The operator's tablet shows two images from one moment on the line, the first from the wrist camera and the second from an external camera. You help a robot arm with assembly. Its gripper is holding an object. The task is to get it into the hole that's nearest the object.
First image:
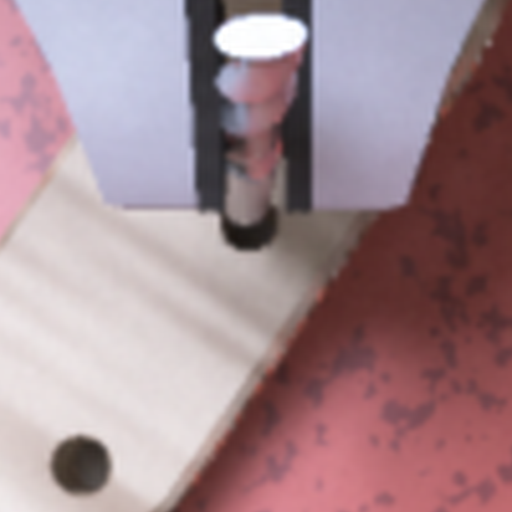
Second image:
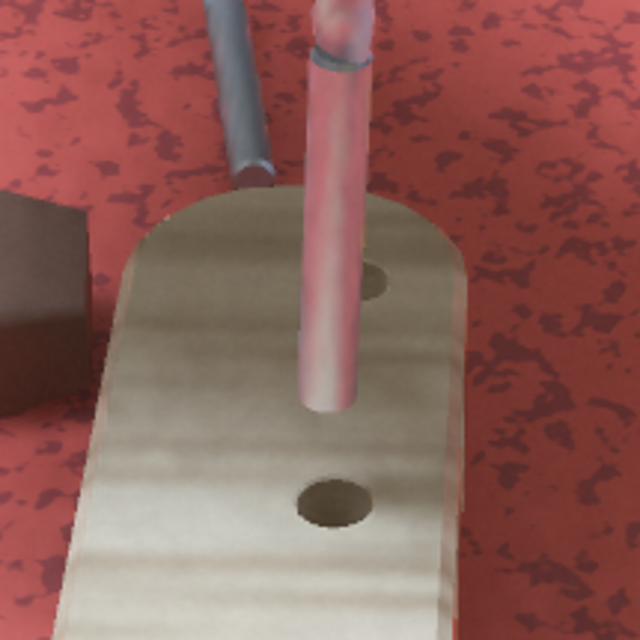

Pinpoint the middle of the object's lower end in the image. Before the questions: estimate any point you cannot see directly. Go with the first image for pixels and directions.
[245, 201]
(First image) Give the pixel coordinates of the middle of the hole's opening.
[248, 222]
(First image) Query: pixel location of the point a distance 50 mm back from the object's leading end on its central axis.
[257, 72]
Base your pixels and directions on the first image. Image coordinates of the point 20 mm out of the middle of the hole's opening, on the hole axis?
[242, 184]
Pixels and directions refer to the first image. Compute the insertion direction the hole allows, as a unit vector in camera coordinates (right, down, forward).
[-0.01, 0.20, 0.98]
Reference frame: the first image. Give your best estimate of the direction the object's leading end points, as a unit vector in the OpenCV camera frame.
[-0.05, 0.18, 0.98]
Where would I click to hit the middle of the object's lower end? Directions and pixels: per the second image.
[327, 398]
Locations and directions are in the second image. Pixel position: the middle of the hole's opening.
[334, 501]
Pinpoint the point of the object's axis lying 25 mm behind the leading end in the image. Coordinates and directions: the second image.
[340, 63]
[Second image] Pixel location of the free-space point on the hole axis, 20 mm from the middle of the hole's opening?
[330, 249]
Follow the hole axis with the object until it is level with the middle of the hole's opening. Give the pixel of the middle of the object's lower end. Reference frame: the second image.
[328, 496]
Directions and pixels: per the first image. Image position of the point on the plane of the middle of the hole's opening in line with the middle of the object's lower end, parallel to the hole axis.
[248, 215]
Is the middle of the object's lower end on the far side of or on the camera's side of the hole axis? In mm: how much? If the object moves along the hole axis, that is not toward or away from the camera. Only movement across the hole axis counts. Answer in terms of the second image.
0 mm
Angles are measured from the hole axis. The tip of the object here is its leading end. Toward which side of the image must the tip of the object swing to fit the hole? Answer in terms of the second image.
Right
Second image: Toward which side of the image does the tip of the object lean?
Left
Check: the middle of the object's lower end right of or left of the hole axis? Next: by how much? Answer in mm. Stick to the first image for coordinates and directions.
0 mm
